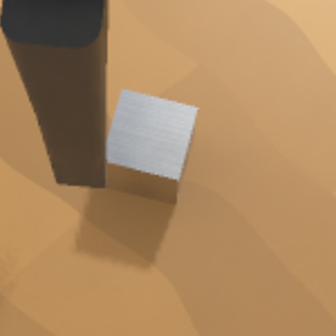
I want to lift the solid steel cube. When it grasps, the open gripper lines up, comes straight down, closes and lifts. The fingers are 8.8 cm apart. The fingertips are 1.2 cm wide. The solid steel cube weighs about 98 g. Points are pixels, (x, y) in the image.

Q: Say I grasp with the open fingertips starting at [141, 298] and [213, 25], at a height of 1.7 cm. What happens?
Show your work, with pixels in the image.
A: Way in: clear.
The fingers overlap it by 0.7 cm from their tips.
Width at the pads: 2.2 cm
Once gripped, the pads press on it head-on.
Weight: about 98 g
Center of mass: [149, 147], 0.9 cm horizontally from the middle of where it's gripped
The pads can hold that.
Answer: It's held firmly, and lifts cleanly.
